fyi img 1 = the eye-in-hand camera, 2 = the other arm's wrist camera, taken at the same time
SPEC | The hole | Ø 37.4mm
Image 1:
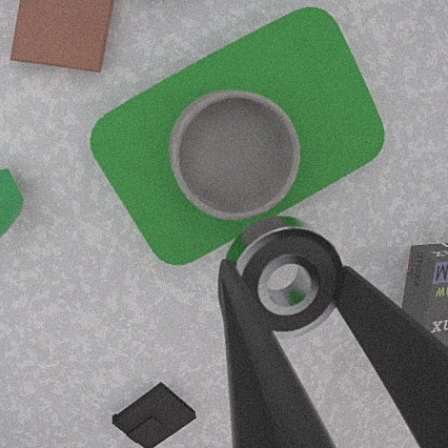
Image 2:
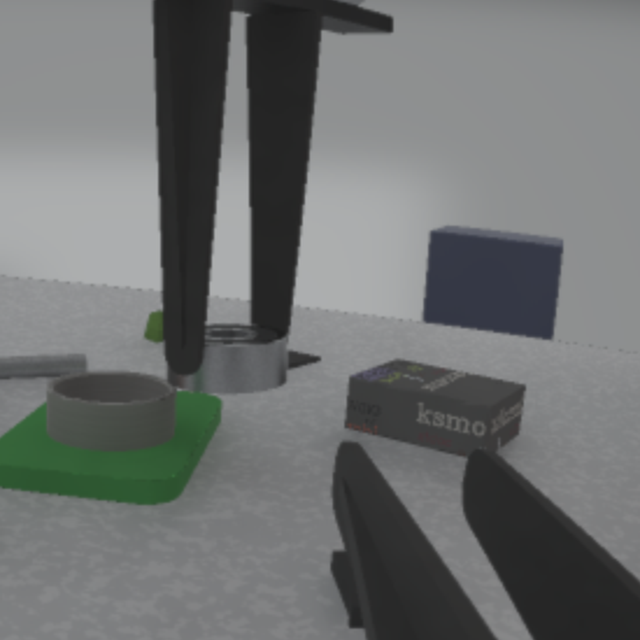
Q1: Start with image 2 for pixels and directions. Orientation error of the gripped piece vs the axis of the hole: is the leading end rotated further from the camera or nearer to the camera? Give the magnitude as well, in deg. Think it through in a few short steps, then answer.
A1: If it were straight, the gripped piece would be seen about 76° from end-on
It's seen about 76° from end-on
Its rear end leans 76 - 76 = 0°
Answer: 0°
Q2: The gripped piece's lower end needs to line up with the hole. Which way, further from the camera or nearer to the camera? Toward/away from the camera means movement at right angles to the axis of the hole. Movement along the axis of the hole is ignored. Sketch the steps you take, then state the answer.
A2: Image 2: leading end at (226, 379), hole at (111, 385)
Image 1: leading end at (277, 270), hole at (238, 157)
Let g be the gap along the axis, d the offset away from image 2's camera, and s the offset to the right in image 2
s ≈ 35.9 mm
In image 2 it looks 2.7 mm out along the axis: 0.97 g + 0.25 d - 0.02 s = 2.7
In image 1 it looks 21.0 mm across the axis (down is positive): -0.98 d + 0.22 s = 21.0
Solving: g = 7.0 mm, d = -13.4 mm
Answer: further
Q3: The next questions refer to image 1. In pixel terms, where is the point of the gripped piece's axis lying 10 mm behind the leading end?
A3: (285, 281)
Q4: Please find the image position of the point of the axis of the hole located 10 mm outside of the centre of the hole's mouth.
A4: (245, 162)
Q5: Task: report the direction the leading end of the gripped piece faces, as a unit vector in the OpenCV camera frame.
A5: [0.00, -0.29, 0.96]
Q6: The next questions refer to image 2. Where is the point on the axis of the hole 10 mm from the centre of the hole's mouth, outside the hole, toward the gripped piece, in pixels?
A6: (112, 355)
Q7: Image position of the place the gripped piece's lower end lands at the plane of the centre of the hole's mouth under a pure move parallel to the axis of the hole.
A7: (225, 401)
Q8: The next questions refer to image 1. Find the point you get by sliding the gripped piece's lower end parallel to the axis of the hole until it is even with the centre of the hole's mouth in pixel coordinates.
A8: (272, 262)
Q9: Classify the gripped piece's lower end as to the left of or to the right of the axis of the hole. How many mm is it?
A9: 14.0 mm right
